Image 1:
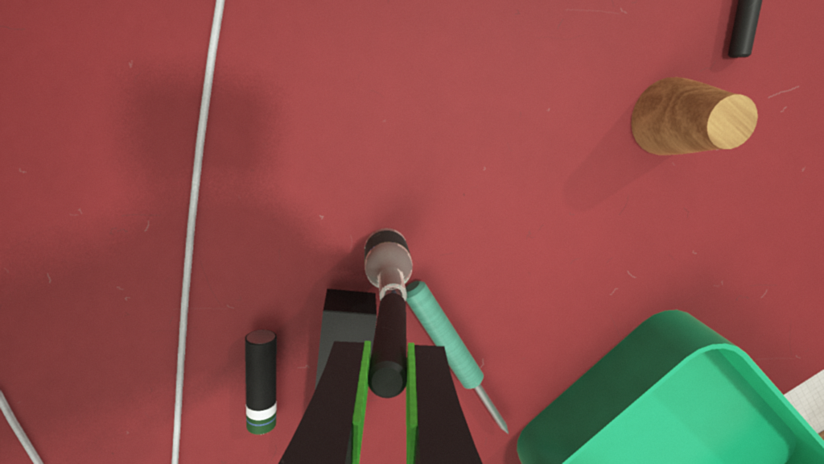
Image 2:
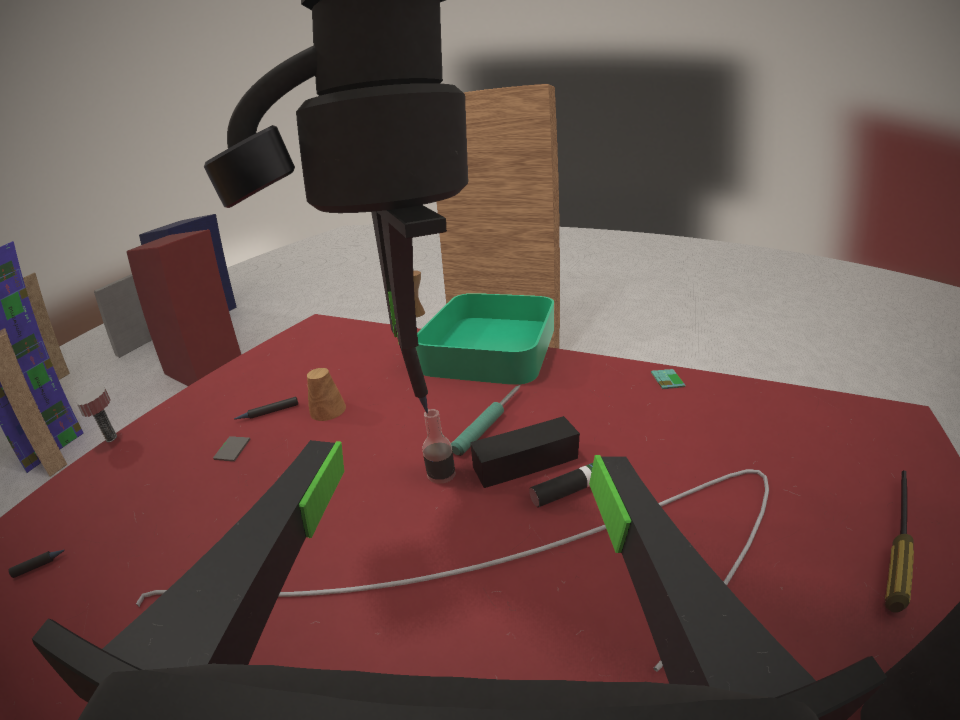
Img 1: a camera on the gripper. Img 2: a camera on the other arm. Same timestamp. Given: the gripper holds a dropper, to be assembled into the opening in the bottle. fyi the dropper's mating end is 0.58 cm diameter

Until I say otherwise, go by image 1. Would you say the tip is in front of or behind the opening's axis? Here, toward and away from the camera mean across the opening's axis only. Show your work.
Image 1: tip at (393, 290), opening at (393, 296)
Image 2: tip at (427, 412), opening at (431, 413)
Let g be the gap along the axis, d the offset away from image 1's camera, and s the offset to the right in image 1
s ≈ 0.5 mm
In image 1 it looks -1.8 mm out along the axis: 0.43 g + 0.9 d = -1.8
In image 2 it looks 0.7 mm out along the axis: 0.83 g + 0.23 d + 0.51 s = 0.7
Solving: g = 1.3 mm, d = -2.6 mm
Final answer: In front
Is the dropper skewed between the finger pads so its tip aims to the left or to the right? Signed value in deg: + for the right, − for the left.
1
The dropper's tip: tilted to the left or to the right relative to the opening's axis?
Right
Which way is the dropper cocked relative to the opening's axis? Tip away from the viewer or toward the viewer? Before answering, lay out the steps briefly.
If it were straight, the dropper would be seen about 25° from end-on
It's seen about 17° from end-on
Its back end leans 25 - 17 = 8° toward the viewer, so its tip points away from the viewer
Final answer: Away
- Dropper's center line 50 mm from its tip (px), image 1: (389, 348)
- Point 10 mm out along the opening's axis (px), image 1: (395, 308)
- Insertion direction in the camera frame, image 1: [-0.10, -0.29, 0.95]
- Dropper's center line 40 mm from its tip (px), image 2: (412, 363)
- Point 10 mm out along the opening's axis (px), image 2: (429, 400)
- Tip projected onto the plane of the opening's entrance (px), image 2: (427, 414)
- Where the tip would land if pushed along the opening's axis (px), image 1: (393, 289)
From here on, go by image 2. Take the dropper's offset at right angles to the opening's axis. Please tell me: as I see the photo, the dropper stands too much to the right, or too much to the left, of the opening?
Too much to the left
